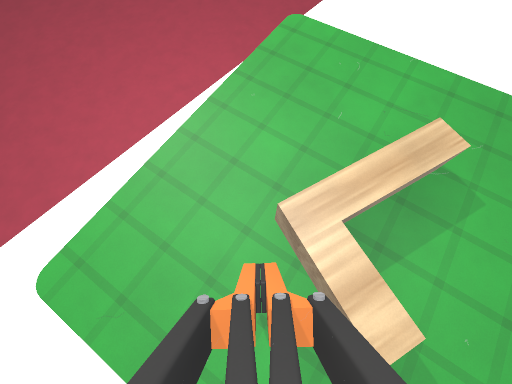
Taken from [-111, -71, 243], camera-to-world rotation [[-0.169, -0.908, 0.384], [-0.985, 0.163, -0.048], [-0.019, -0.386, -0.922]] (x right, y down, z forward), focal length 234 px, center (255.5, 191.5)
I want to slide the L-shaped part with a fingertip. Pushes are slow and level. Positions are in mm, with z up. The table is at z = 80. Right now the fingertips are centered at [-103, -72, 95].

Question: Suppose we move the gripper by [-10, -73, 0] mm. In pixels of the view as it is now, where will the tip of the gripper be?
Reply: [384, 271]

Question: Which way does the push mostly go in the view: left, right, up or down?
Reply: right

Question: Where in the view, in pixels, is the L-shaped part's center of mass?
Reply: [361, 215]

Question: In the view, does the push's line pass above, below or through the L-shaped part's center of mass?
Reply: Below it

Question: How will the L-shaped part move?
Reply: It slides, and turns counterclockwise by about 30° (seen from above).

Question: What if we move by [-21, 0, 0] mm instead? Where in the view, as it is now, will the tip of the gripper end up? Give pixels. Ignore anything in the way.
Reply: [266, 314]
